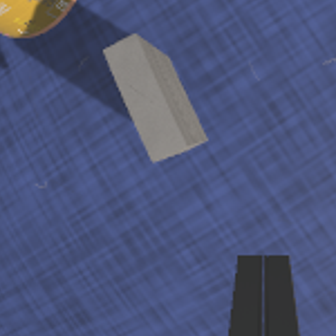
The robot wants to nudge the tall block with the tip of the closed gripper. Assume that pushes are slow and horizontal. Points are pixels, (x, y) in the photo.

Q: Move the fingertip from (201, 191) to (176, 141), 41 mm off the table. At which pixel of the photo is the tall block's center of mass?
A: (161, 101)

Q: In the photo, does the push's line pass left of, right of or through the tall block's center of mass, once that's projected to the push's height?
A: Through it

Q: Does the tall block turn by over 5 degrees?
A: No
